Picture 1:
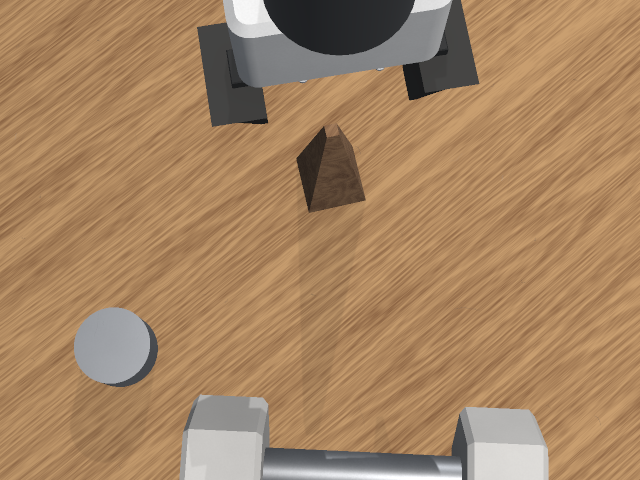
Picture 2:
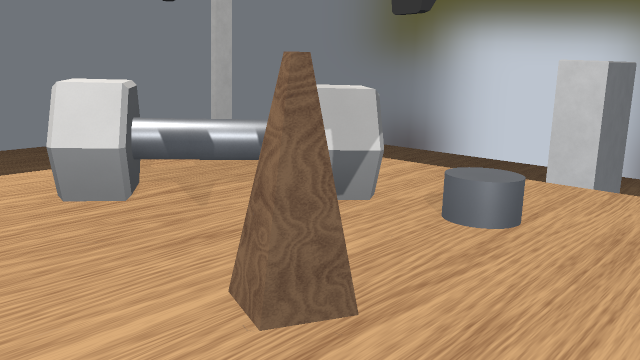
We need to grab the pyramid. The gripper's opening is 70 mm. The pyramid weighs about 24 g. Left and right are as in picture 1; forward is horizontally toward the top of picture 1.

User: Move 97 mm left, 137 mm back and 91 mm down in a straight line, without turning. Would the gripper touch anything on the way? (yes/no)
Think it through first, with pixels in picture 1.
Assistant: Path of the gripper's tip: (335, 95) to (159, 390)
Height above the table: 97 mm to 6 mm
After 154 mm, a finger hits the steel cylinder at (128, 361).
Answer: yes
